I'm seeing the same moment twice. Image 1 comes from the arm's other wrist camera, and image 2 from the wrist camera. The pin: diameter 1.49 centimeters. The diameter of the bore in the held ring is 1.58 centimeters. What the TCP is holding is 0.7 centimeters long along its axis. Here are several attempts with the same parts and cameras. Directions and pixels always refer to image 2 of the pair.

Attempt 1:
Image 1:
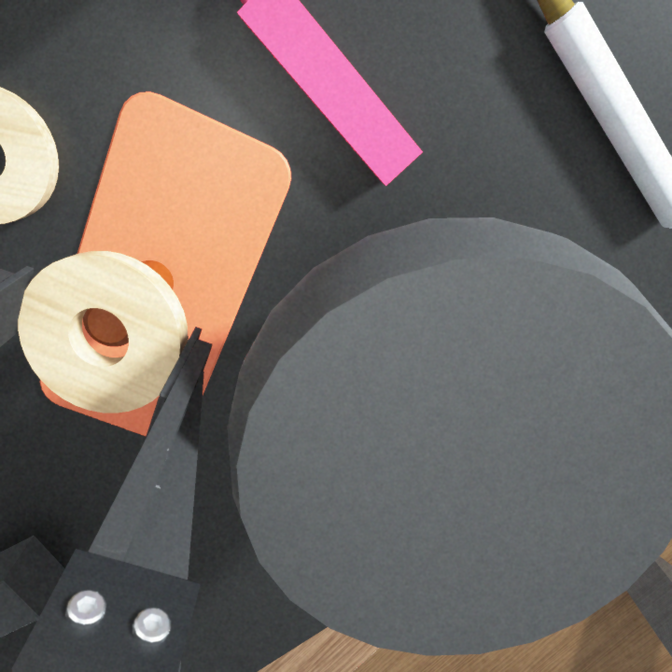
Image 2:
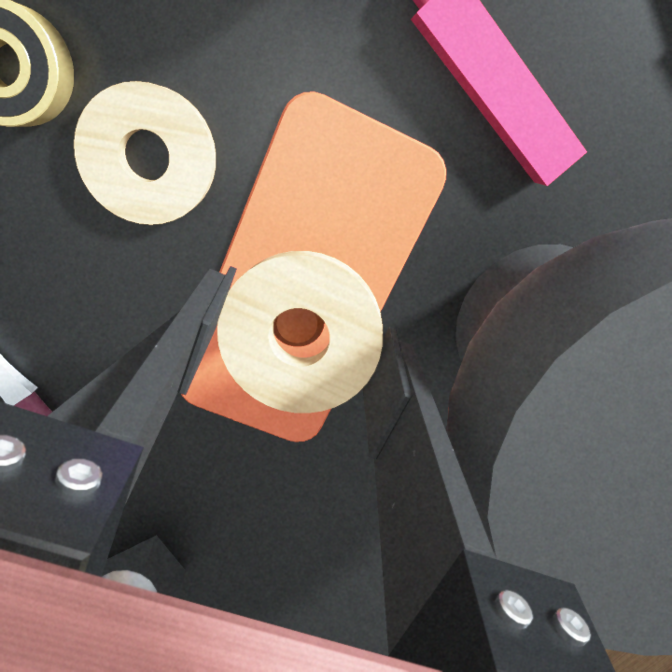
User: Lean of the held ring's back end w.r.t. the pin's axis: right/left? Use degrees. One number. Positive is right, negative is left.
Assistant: -6.2
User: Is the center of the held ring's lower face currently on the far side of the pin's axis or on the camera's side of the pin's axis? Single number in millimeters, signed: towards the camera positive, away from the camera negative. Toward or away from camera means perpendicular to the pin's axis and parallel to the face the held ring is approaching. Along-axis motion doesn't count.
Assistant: -0.6
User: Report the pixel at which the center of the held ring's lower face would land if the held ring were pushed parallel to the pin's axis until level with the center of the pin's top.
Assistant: [302, 326]

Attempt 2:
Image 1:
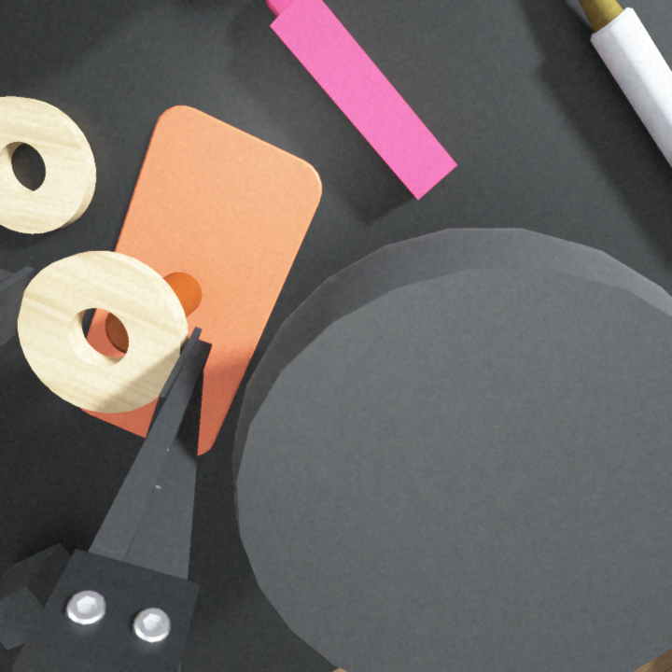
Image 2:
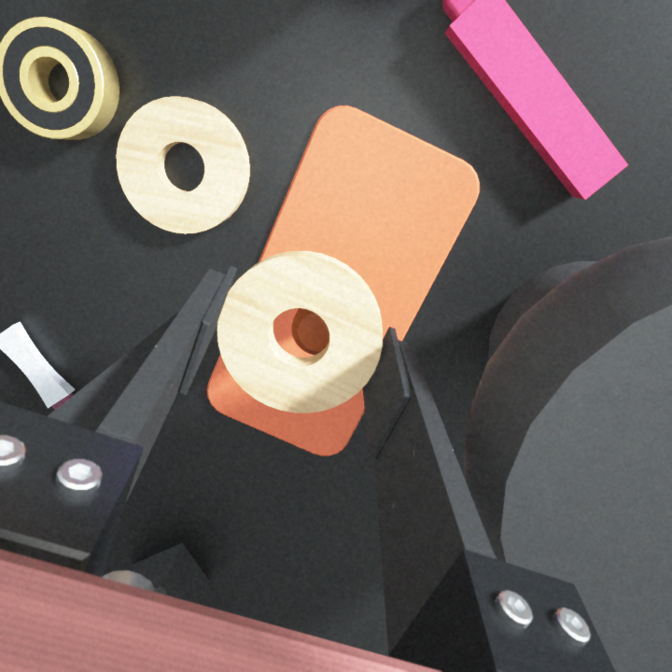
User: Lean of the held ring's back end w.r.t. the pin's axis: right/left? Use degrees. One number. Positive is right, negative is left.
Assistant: 0.0
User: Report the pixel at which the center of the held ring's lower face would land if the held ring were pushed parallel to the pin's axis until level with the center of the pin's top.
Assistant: [302, 327]

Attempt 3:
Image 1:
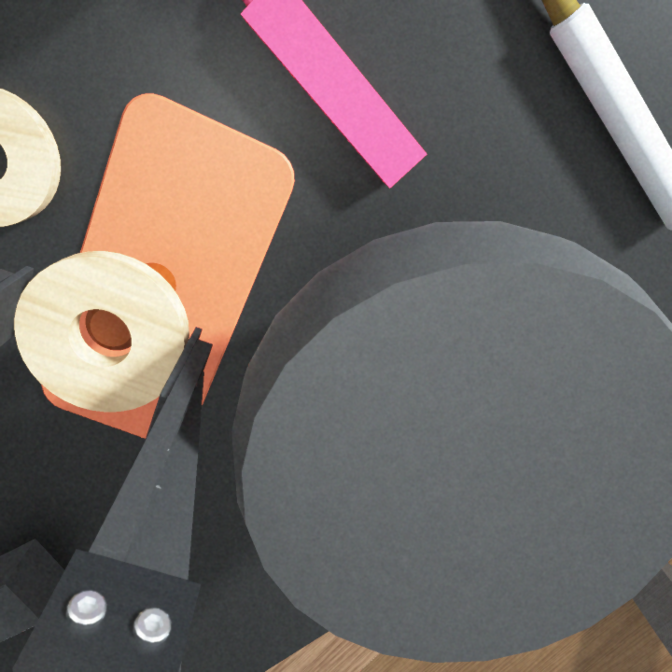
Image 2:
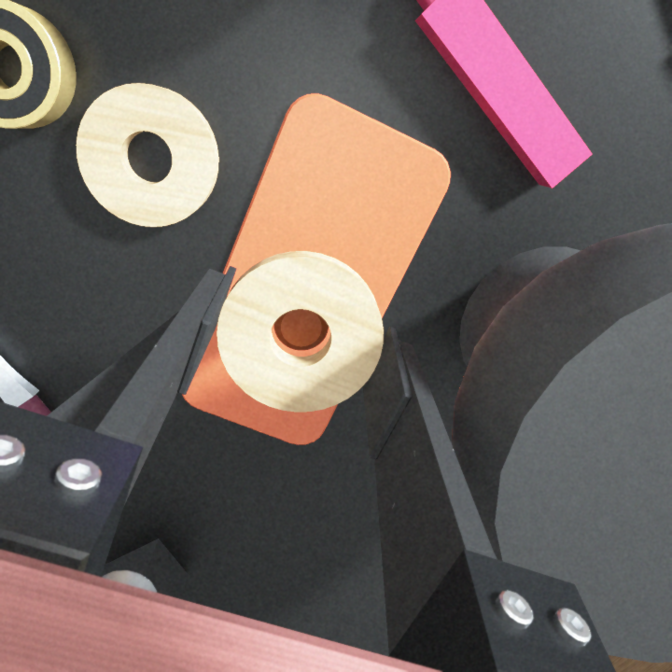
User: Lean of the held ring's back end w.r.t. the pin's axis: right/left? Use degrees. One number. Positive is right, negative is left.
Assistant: 0.0
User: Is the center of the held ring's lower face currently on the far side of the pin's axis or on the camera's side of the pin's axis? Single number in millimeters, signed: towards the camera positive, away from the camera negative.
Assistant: 0.0
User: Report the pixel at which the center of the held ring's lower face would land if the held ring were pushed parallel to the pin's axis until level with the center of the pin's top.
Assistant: [301, 327]

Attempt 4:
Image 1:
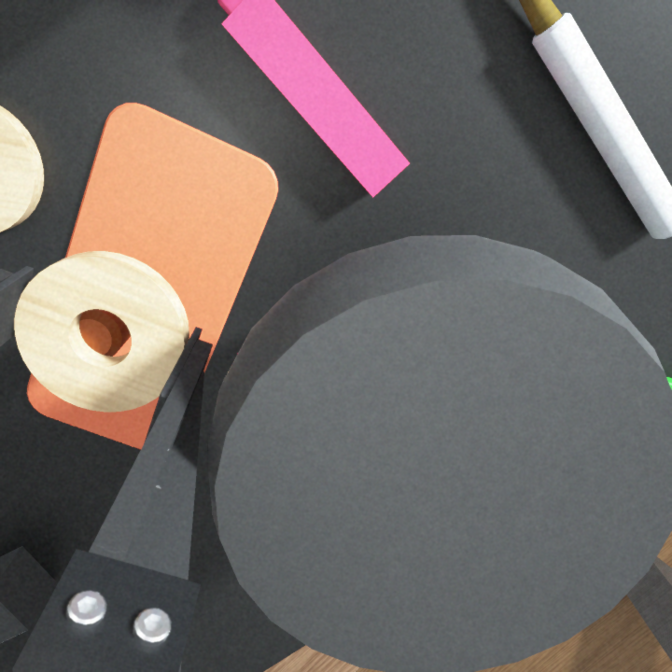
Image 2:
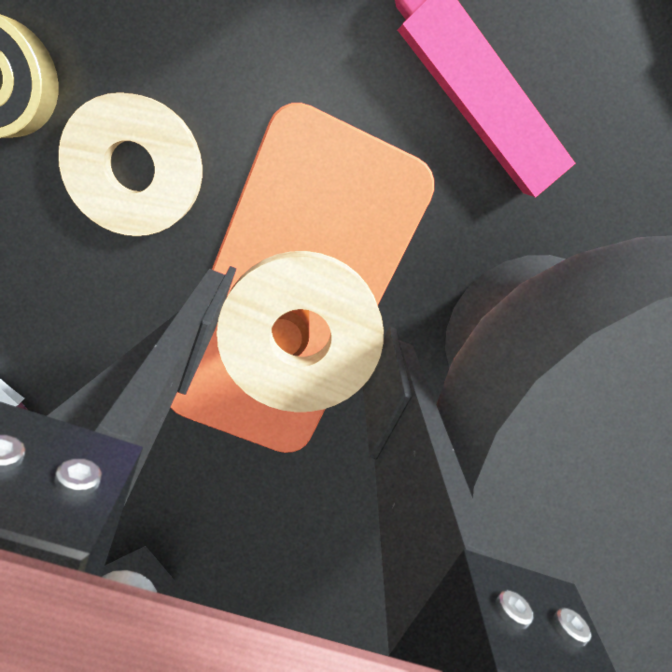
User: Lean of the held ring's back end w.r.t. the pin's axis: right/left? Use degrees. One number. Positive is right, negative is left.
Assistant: 0.0
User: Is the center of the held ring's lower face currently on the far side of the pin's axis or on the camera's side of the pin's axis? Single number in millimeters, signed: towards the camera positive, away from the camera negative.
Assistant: 3.2
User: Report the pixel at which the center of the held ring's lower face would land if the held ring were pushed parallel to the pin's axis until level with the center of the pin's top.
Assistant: [301, 328]

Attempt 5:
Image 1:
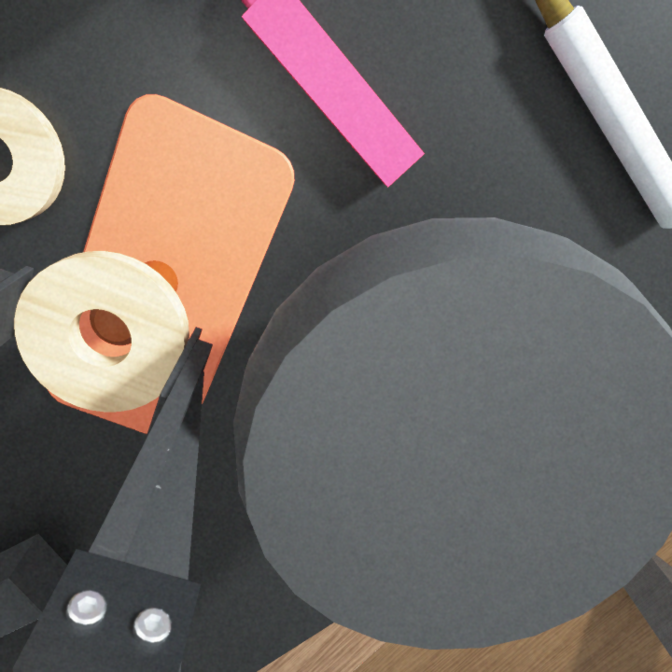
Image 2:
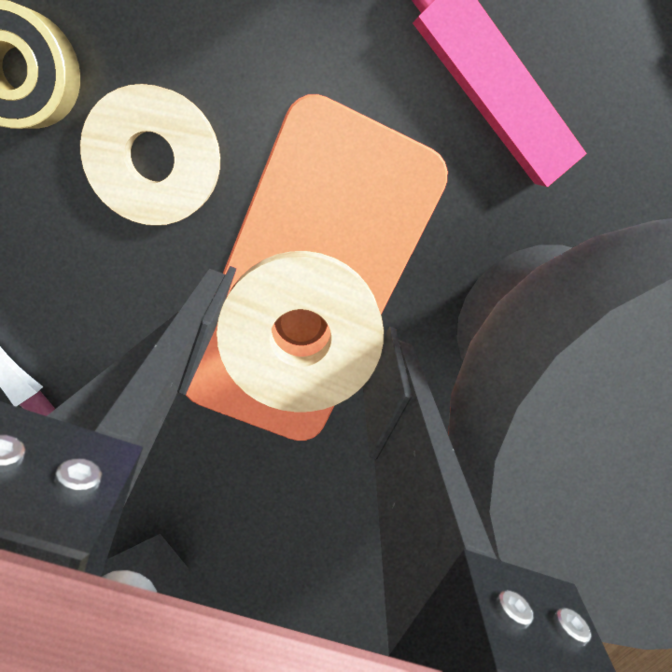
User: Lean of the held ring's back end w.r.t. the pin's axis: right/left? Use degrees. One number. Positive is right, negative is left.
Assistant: 0.0
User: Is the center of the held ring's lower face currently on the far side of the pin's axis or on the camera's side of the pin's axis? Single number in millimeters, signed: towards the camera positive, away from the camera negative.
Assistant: -0.1
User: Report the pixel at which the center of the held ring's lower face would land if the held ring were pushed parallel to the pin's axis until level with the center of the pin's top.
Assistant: [301, 323]

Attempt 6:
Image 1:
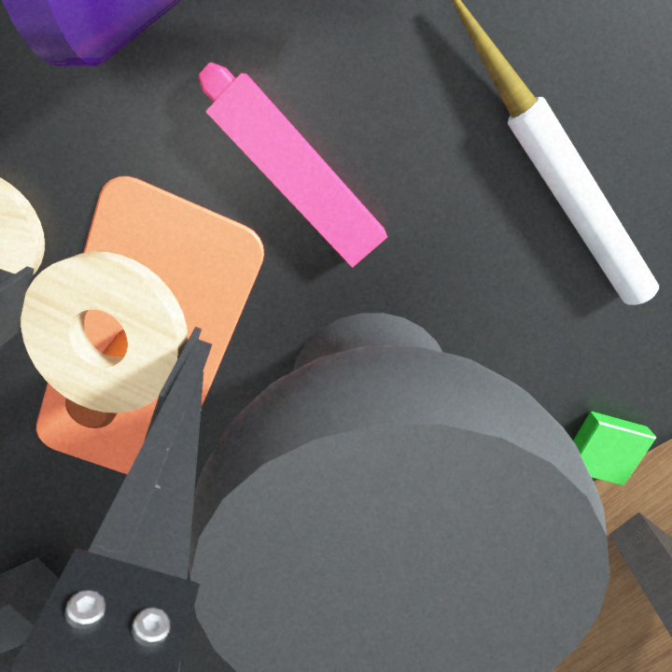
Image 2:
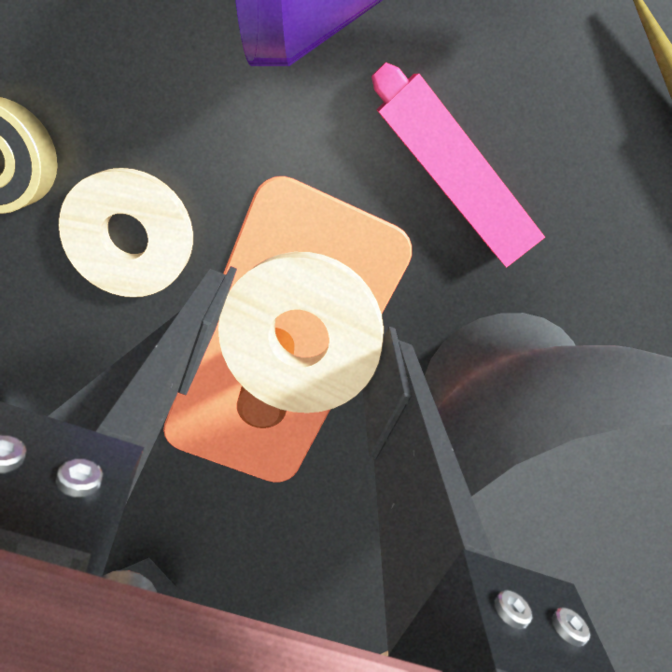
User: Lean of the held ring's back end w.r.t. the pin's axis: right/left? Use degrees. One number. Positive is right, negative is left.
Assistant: -8.7
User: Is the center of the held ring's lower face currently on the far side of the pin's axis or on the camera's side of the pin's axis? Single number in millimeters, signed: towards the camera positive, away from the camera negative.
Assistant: 30.1
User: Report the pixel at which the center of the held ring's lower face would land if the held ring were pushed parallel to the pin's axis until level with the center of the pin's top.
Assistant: [304, 323]
